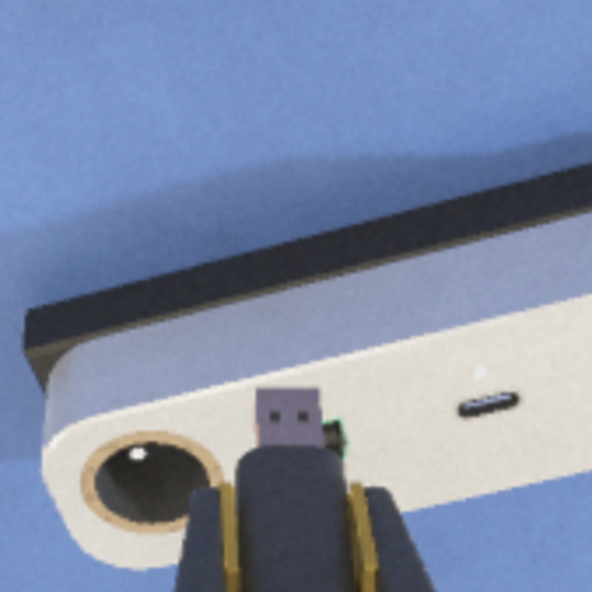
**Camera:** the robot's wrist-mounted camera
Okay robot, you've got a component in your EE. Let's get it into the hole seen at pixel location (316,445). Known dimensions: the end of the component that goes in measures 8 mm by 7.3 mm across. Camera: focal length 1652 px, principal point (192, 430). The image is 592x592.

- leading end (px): (286, 407)
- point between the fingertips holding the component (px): (289, 511)
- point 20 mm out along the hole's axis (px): (327, 545)
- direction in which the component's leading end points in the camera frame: [0.01, -0.67, 0.74]
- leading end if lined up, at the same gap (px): (327, 543)

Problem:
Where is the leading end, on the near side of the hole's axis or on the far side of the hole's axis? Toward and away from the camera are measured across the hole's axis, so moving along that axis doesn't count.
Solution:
near side

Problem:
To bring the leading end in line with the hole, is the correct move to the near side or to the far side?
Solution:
far side

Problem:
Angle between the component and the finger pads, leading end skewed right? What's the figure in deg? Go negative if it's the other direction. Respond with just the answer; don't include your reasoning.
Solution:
1

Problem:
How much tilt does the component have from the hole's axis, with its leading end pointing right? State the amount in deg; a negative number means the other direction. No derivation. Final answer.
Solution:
1

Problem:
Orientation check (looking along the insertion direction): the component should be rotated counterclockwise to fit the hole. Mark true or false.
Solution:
True

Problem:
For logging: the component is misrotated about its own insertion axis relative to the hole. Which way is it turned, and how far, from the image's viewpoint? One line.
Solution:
clockwise 18 degrees
